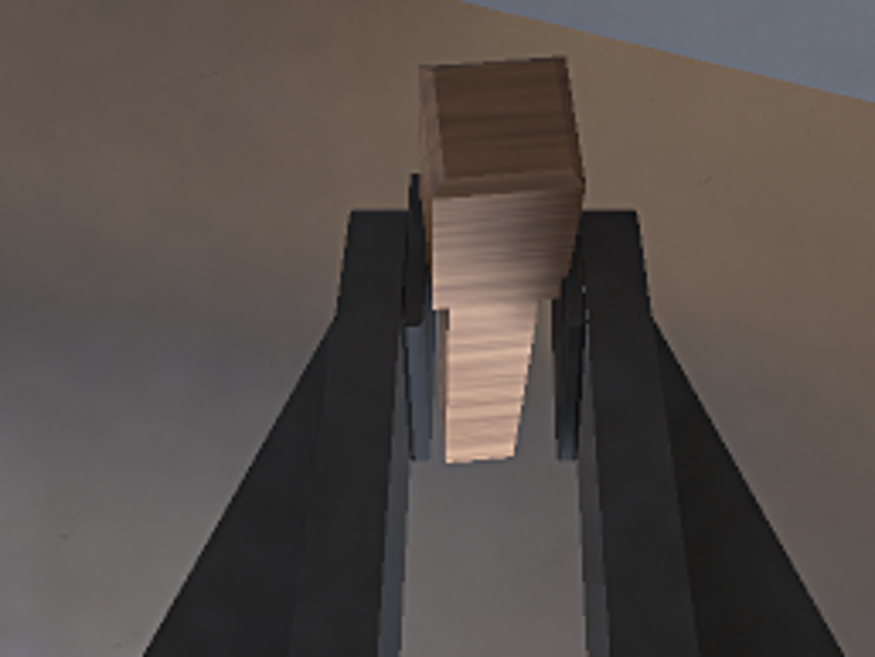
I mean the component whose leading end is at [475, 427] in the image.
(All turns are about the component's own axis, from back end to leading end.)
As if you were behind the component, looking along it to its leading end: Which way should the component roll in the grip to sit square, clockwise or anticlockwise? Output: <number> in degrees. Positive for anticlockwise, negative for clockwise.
-6.4
